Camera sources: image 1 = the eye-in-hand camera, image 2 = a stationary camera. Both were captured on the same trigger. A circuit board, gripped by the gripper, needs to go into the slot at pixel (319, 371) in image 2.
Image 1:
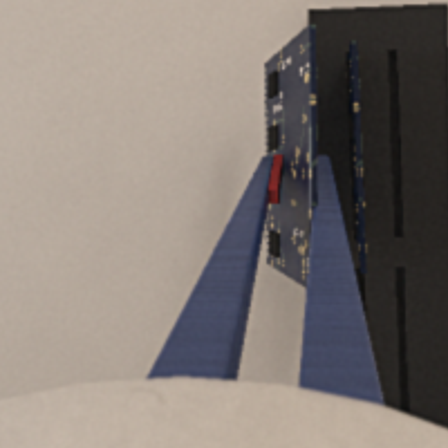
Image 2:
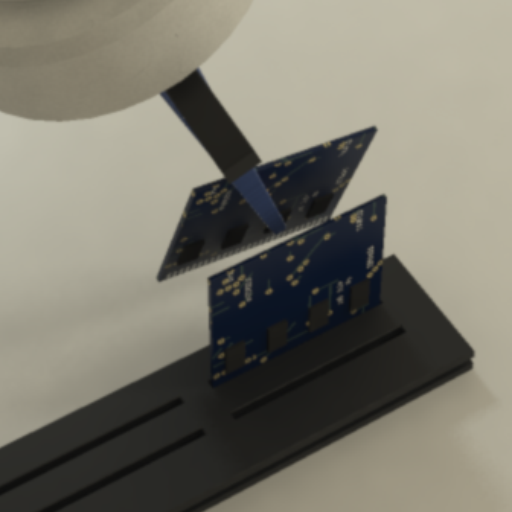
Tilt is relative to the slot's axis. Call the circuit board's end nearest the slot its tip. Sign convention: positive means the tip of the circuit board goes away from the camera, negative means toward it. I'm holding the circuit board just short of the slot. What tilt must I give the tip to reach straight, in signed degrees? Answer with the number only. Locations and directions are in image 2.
-11
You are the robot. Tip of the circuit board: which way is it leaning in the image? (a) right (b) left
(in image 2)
b
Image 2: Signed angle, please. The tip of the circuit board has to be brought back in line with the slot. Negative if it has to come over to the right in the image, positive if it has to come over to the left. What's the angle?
-13°
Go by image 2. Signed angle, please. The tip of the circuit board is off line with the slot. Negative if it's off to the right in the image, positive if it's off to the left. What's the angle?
13°
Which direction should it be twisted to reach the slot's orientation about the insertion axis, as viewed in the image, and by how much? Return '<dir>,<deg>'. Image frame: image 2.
counterclockwise,3
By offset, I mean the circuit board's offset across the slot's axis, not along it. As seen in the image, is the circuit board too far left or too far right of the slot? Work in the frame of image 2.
Too far left
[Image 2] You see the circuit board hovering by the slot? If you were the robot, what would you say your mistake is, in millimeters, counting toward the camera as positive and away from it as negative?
-30.7 mm
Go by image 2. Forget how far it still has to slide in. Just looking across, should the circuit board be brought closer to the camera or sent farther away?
closer
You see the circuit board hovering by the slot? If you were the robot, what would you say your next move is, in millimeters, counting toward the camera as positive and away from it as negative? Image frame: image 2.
+30.7 mm
